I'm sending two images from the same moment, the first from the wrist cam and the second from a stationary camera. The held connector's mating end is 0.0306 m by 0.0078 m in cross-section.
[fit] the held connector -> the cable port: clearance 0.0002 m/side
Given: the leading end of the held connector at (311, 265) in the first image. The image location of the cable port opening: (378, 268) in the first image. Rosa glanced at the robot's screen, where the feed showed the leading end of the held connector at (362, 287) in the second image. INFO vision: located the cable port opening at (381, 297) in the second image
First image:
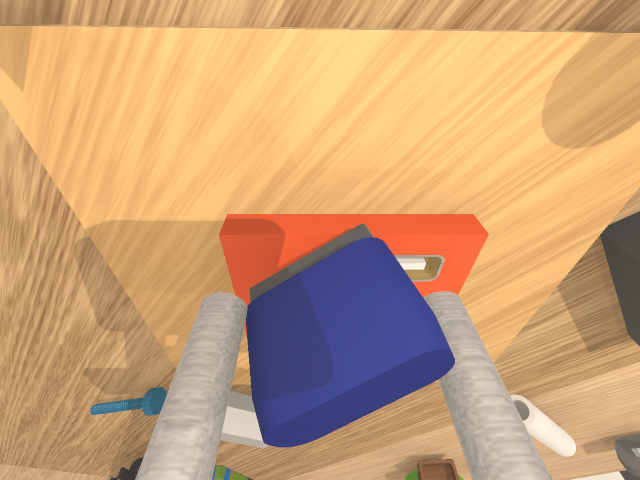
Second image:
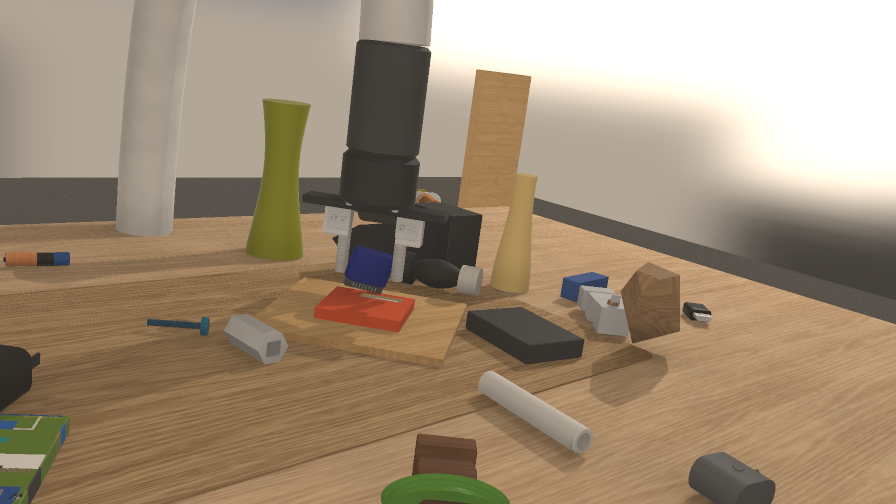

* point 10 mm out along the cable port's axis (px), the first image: (386, 301)
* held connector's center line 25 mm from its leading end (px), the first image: (348, 371)
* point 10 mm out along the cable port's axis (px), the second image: (382, 285)
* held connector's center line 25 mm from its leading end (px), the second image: (373, 258)
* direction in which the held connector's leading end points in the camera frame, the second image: [-0.37, 0.89, 0.25]
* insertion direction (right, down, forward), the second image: [-0.13, 0.96, 0.24]
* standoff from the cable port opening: 3.7 mm
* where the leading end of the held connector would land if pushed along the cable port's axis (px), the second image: (361, 292)
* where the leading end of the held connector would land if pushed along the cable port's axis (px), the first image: (311, 254)

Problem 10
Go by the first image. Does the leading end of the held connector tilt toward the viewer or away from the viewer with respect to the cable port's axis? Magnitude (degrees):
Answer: toward, 2 degrees

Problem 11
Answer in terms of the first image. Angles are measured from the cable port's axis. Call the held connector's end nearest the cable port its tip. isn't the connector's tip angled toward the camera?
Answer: yes

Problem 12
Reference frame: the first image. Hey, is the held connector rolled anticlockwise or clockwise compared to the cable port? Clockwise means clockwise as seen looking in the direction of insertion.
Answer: anticlockwise

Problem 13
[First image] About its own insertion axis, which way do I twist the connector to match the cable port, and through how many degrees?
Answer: Clockwise, through 28 degrees.

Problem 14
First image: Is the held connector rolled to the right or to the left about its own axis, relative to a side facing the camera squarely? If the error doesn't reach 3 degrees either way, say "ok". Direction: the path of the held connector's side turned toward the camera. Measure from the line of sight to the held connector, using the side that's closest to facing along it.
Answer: left

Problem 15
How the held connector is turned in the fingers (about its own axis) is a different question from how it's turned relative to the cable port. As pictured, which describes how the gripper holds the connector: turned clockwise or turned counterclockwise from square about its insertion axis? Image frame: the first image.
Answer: It's held turned counterclockwise from square.

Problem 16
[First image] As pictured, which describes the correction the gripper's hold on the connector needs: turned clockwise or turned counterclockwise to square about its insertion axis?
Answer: It needs to be turned clockwise.

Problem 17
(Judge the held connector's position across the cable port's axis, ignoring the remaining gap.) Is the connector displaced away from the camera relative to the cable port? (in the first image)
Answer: No

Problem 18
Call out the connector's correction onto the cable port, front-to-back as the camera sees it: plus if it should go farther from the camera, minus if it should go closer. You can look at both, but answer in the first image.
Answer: +7.7 mm

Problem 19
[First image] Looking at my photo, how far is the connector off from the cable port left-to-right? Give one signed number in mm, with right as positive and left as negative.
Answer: -15.7 mm

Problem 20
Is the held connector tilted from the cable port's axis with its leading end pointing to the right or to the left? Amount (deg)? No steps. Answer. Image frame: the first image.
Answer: left, 14 degrees
